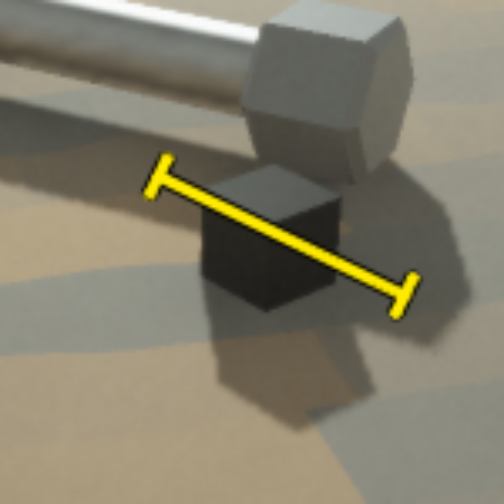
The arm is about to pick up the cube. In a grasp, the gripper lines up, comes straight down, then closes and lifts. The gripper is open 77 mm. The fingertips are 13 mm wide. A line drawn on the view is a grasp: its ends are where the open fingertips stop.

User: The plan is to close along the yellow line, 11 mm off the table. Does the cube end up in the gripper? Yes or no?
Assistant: Yes
